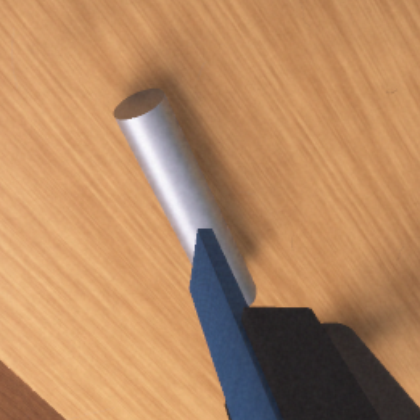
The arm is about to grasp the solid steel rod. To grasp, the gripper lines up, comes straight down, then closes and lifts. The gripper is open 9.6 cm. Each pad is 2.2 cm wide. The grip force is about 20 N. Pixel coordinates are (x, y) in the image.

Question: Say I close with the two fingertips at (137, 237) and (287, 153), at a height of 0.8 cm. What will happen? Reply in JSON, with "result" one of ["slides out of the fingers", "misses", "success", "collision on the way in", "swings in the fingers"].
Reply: {"result": "success"}
